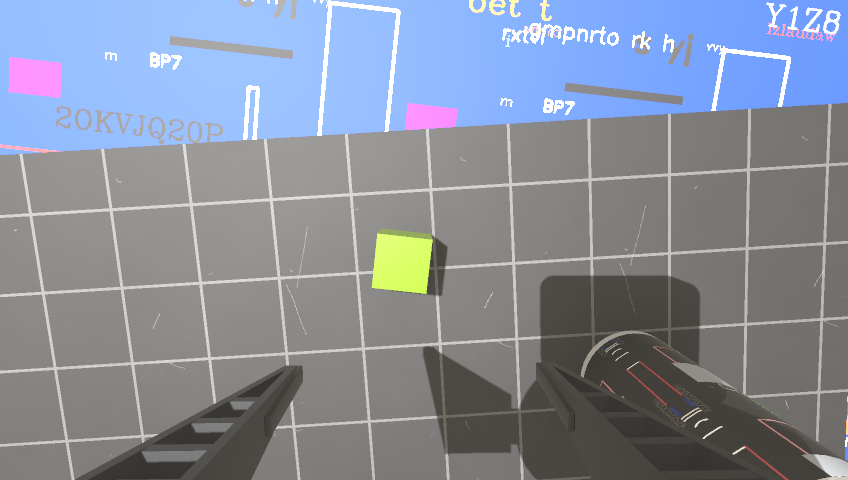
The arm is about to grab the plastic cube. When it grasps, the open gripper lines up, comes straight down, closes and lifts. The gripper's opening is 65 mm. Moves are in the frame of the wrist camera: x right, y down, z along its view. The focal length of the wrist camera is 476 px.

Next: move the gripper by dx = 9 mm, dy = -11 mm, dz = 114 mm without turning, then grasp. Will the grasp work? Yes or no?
No

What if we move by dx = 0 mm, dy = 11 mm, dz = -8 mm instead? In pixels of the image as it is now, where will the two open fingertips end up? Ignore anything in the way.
(295, 422) and (543, 419)

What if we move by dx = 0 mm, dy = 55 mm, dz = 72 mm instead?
(345, 453) and (496, 451)

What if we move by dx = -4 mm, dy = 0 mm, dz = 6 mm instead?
(295, 368) and (518, 365)

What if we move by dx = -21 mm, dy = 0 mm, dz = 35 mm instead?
(267, 345) and (452, 343)

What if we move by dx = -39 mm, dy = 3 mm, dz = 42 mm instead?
(226, 348) and (403, 346)

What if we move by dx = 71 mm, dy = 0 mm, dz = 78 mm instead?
(507, 324) and (653, 322)

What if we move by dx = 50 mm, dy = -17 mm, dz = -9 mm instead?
(487, 318) and (734, 315)
